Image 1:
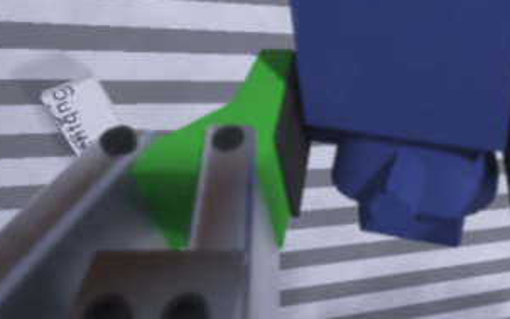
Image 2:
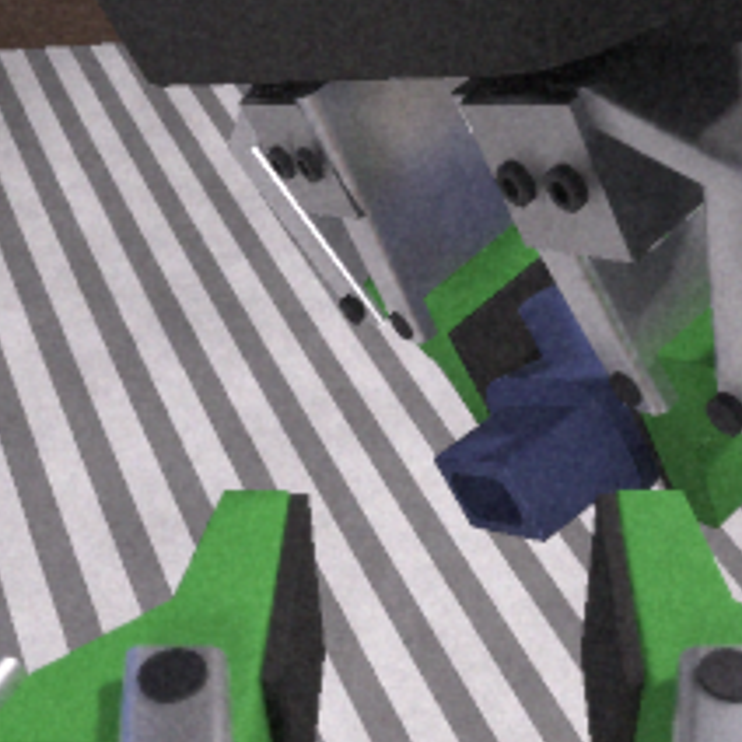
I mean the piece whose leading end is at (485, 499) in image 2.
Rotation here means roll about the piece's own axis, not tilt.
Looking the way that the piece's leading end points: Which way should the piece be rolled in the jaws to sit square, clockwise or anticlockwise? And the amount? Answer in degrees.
Anticlockwise, 13 degrees

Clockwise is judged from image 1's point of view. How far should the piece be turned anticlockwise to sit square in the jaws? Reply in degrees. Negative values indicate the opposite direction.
13

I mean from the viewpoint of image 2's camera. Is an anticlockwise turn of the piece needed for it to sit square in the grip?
No

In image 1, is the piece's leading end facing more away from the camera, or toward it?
Away

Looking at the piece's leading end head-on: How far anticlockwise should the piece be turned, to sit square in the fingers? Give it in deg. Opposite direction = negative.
-13
